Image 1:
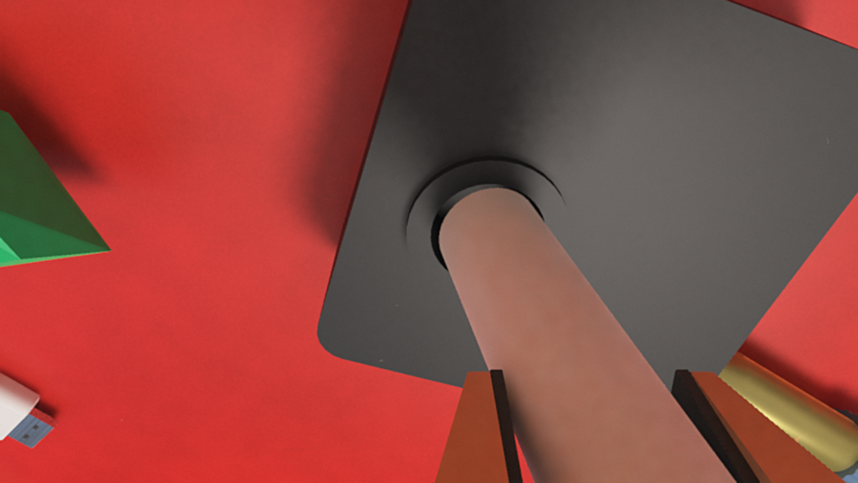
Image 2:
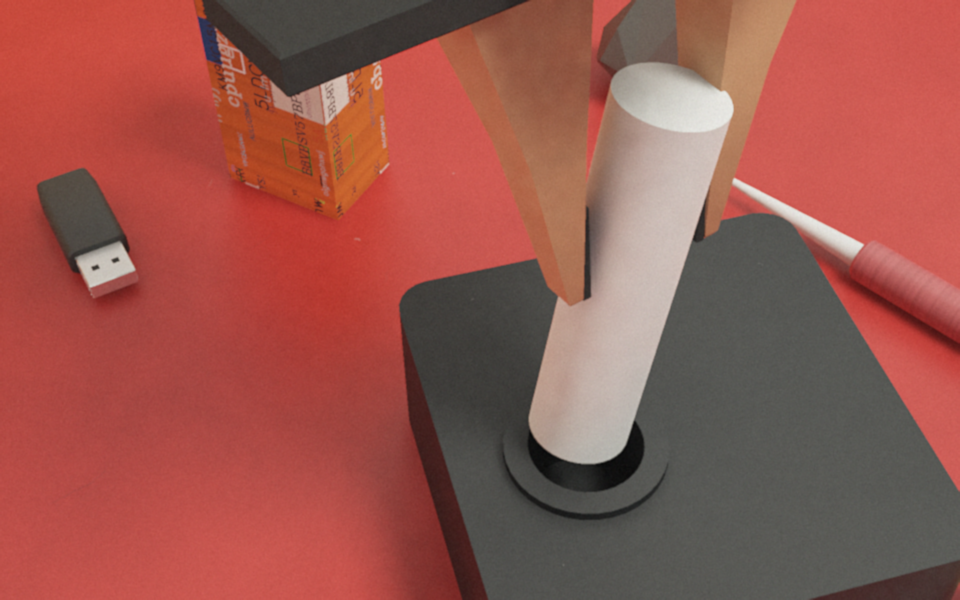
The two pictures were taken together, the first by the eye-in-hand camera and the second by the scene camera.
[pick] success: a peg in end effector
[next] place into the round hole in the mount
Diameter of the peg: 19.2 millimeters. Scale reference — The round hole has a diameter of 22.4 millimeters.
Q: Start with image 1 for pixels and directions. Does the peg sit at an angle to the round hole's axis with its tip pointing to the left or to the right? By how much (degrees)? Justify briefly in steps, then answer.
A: Tip at [489, 234]
50 mm back along its center line: [604, 441]
If it were straight, that would be at [524, 447]
The difference has a component of 80.5 px to the right
At about 8.57 px/mm, that's 80.5 / 8.57 = 9.4 mm
Its back end leans asin(9.4 / 50) = 11° that way, so its tip points to the left
=> Left, 11 degrees

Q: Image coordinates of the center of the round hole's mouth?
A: [487, 236]

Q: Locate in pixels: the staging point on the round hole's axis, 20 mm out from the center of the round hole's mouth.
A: [497, 297]

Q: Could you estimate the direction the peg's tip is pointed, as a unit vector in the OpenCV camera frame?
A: [-0.19, -0.50, 0.84]

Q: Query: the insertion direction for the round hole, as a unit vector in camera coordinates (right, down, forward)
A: [0.00, -0.51, 0.86]

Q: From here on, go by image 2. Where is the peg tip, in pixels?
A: [578, 425]

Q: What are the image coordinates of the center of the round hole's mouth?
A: [585, 443]

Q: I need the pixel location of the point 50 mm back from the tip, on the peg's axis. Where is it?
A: [636, 220]

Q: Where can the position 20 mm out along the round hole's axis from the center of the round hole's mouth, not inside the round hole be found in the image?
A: [590, 377]

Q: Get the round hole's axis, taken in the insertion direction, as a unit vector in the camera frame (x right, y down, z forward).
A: [0.02, 0.67, 0.74]

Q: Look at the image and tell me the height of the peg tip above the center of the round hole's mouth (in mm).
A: 3.2 mm

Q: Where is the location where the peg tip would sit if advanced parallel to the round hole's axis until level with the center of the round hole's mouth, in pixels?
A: [577, 435]

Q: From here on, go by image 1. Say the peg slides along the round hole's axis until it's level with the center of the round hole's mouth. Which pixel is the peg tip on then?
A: [487, 225]

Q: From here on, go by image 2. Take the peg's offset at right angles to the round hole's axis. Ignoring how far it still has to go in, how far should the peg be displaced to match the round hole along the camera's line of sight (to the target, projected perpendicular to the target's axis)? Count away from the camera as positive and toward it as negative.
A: -1.7 mm
